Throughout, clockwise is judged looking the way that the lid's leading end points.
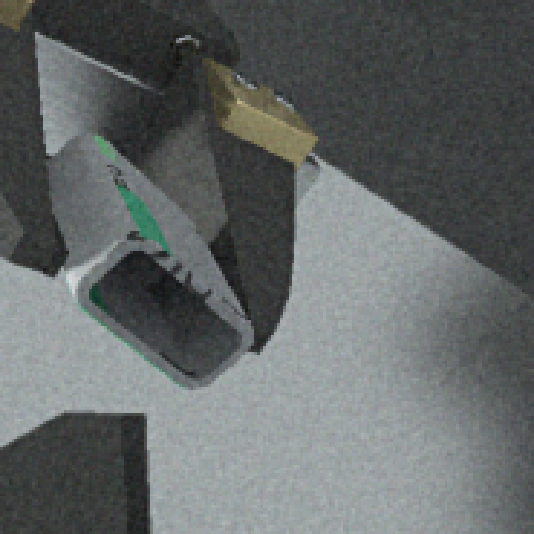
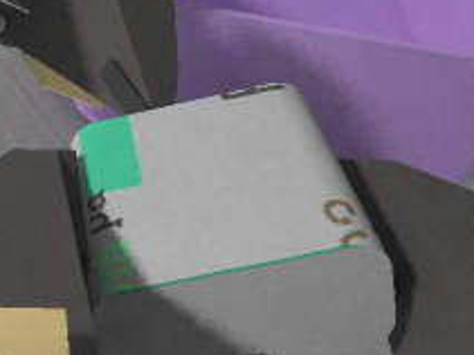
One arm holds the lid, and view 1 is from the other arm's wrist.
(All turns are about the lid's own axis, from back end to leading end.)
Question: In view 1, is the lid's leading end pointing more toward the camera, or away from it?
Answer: Toward
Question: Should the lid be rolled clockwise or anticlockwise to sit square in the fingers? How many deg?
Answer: 17 degrees clockwise
